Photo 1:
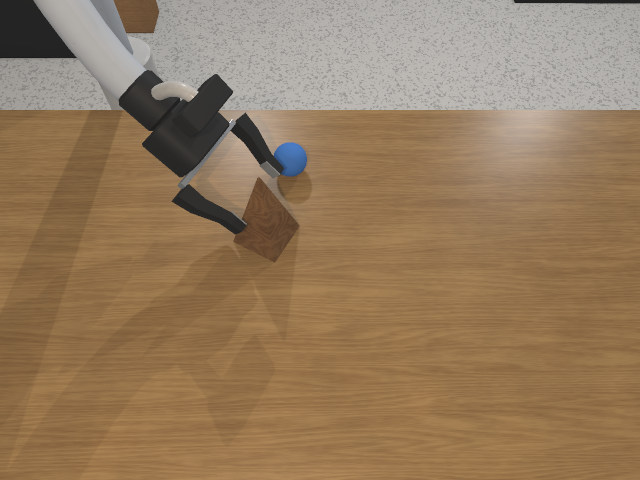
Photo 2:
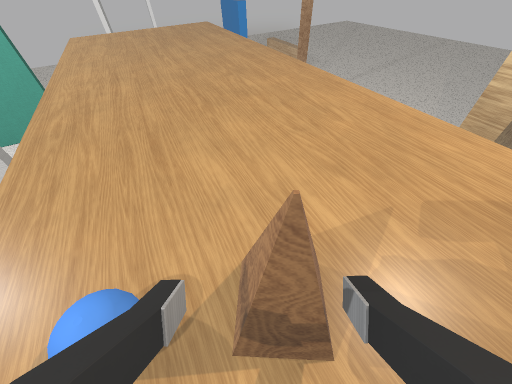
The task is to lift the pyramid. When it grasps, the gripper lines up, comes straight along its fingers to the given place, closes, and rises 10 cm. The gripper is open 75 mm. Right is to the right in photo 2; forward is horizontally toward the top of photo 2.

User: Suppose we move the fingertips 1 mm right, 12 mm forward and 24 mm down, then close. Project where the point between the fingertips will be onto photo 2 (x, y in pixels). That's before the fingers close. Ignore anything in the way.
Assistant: [265, 286]

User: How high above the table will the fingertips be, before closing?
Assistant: 24 mm

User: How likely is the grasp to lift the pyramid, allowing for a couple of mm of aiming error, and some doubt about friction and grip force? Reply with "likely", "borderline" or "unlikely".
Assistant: likely

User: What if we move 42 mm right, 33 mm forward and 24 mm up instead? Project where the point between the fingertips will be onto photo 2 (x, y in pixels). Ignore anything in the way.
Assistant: [344, 205]

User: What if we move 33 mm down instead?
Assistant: [264, 314]

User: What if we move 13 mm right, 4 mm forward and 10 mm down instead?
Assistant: [288, 292]

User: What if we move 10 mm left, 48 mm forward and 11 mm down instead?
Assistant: [247, 224]

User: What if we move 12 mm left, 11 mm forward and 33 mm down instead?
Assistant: [244, 295]

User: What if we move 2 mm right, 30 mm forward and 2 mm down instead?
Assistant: [266, 240]

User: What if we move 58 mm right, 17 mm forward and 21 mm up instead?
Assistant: [388, 236]
